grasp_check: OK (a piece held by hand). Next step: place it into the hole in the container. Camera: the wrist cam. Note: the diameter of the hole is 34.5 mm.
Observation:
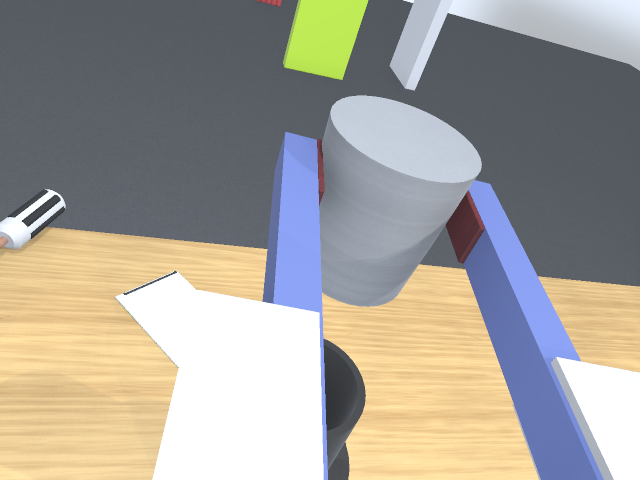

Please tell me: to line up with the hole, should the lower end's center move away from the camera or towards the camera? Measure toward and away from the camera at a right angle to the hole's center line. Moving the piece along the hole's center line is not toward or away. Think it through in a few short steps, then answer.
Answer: Lower end at [349, 263], hole at [306, 381]
Gap along the axis ≈ 44.8 mm
Pushed straight in, it lands at [305, 363]
Its miss has a component of 16.4 px away from the camera
Scale that way ≈ 2.49 px/mm
Offset = 16.4 / 2.49 = 6.6 mm
Answer: towards
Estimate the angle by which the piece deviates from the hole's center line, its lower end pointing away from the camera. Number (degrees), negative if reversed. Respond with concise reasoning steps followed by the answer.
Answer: Lower end at [349, 263]
30 mm back along its center line: [389, 173]
If it were straight, that would be at [389, 172]
The difference has a component of 0.5 px towards the camera
At about 1.94 px/mm, that's 0.5 / 1.94 = 0.3 mm
Its top leans asin(0.3 / 30) = 1° that way, so its lower end points away from the camera
Answer: 1
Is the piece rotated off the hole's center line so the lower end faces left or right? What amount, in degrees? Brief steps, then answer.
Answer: Lower end at [349, 263]
30 mm back along its center line: [389, 173]
If it were straight, that would be at [389, 172]
The difference has a component of 0.7 px right
At about 4.23 px/mm, that's 0.7 / 4.23 = 0.2 mm
Its top leans asin(0.2 / 30) = 0° that way
Answer: 0°
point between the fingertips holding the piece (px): [383, 175]
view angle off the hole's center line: 38°
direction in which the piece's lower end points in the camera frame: [-0.28, 0.74, 0.61]
